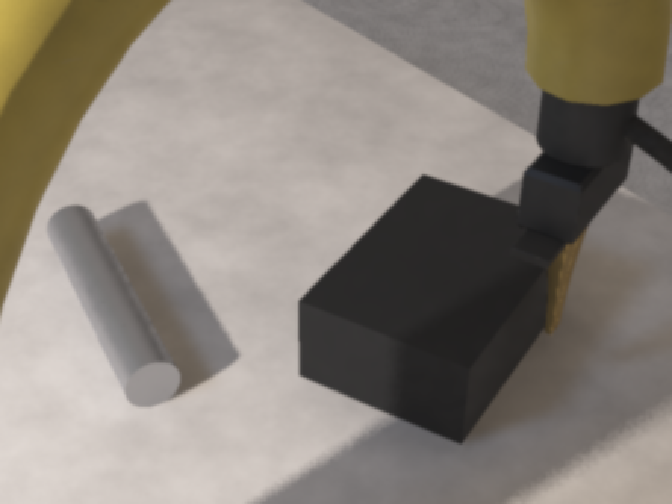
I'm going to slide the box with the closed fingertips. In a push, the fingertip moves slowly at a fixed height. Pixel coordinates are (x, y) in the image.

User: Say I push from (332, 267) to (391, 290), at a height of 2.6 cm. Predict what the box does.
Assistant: It slides along with almost no turn.
